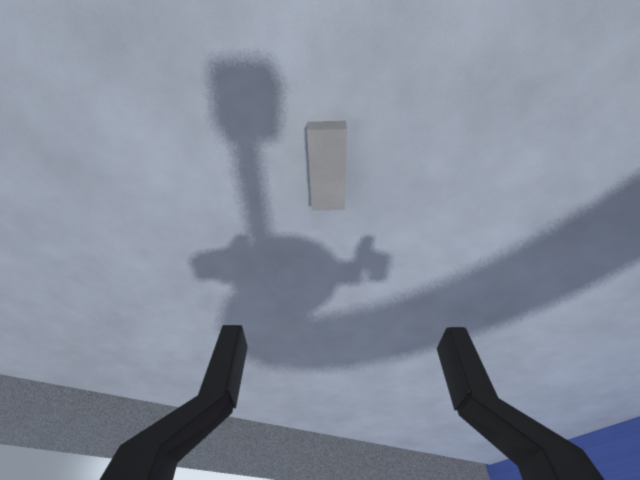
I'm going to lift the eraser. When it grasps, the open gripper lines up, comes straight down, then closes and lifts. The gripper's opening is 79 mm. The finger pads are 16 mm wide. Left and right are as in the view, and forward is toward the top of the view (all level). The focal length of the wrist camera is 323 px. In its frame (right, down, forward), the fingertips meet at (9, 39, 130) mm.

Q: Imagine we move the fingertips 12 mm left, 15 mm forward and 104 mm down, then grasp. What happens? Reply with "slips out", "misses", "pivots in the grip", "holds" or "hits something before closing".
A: holds
